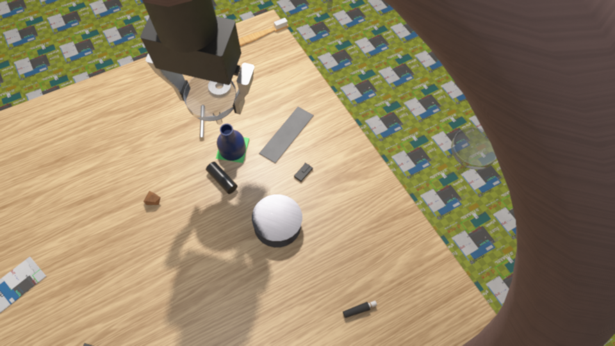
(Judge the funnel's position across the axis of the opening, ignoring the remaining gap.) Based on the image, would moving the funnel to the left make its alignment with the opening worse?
Yes

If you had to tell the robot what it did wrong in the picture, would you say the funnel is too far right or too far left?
I'd say it's too far left.

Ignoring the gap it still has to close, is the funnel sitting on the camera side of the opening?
Yes

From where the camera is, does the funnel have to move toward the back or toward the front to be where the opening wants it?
back

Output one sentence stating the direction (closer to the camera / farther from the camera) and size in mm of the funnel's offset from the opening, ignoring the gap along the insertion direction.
The funnel is 3 mm closer to the camera.
